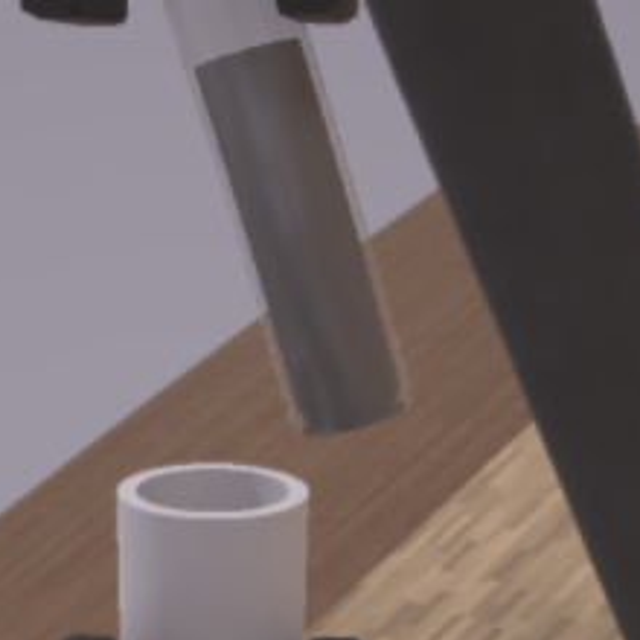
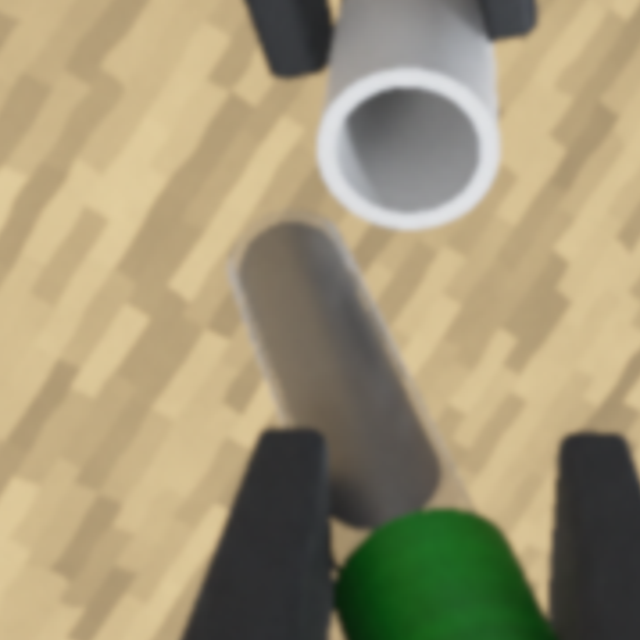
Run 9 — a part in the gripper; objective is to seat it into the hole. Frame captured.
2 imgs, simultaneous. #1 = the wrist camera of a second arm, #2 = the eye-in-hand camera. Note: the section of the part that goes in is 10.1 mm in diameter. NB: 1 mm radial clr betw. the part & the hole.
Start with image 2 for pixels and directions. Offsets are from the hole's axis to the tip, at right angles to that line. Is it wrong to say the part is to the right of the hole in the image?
Yes
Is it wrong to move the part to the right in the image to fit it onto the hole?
No
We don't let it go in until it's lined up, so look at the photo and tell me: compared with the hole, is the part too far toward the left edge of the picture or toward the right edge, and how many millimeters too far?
Toward the left edge, 9 mm
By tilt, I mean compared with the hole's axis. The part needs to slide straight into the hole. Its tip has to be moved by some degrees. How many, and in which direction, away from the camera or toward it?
2 degrees, toward the camera.
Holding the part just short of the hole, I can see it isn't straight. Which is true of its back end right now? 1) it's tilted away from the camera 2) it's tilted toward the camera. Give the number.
2
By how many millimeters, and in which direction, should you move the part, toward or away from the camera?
9 mm toward the camera
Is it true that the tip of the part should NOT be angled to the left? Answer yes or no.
yes
